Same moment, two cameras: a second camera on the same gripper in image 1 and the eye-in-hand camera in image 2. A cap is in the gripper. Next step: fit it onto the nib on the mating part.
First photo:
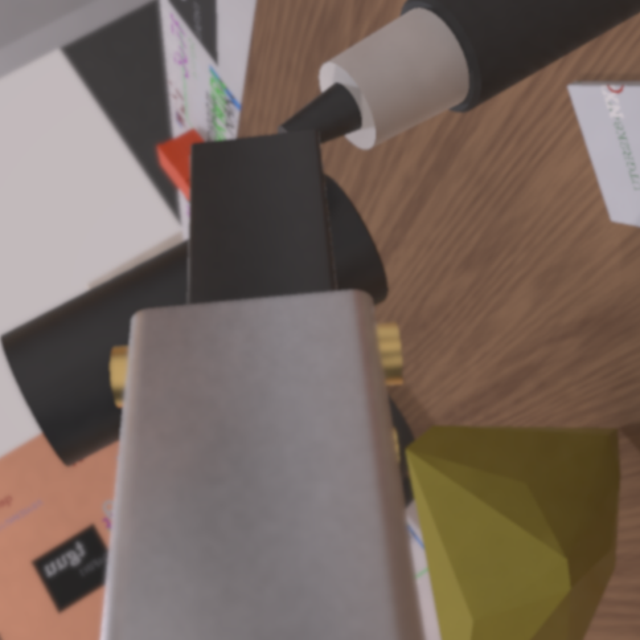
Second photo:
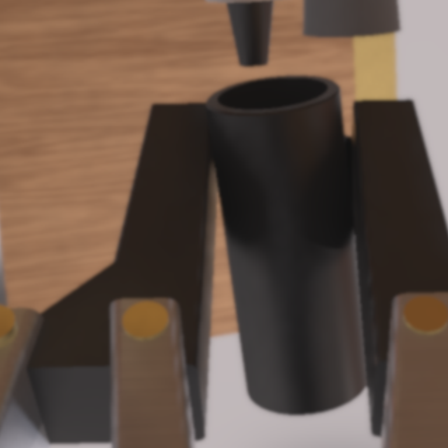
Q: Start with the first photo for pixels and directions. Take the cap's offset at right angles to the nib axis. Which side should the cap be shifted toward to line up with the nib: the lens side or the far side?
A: the far side

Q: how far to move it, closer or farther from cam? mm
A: farther, 7.7 mm

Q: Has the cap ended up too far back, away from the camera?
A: No

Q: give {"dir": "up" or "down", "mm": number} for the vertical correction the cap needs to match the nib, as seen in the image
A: {"dir": "up", "mm": 13.8}

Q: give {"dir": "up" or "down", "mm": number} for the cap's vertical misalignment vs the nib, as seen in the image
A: {"dir": "down", "mm": 13.8}

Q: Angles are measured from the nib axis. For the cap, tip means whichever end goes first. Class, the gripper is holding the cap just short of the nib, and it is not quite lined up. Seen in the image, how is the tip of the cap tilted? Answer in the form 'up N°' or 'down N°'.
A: down 2.5°

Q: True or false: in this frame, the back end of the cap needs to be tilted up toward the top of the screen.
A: False

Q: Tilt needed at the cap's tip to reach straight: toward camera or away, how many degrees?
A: Away, 6.5°

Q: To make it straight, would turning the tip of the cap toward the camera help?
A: No
